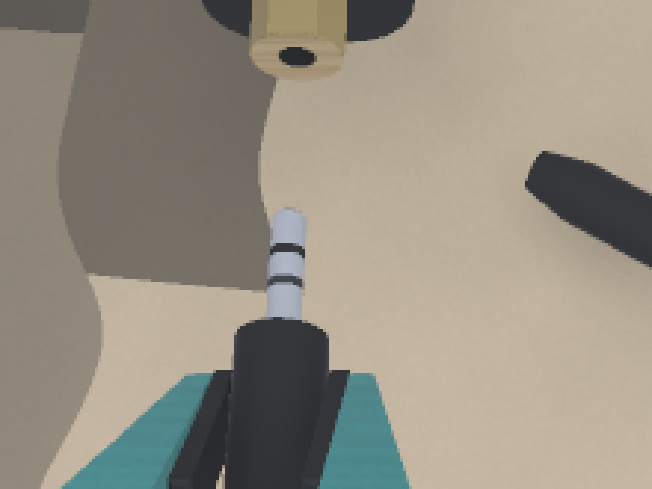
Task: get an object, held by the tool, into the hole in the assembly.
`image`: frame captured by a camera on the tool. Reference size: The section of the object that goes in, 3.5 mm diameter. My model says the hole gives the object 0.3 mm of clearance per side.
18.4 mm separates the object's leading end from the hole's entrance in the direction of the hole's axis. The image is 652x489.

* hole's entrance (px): [297, 57]
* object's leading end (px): [289, 215]
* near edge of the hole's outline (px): [297, 47]
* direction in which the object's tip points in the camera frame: [-0.01, -0.91, 0.42]
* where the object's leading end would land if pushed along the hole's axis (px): [296, 53]
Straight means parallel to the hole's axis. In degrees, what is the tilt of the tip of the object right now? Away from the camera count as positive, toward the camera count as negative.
+7.6°
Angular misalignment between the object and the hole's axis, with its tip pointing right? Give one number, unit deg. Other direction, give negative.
0.7
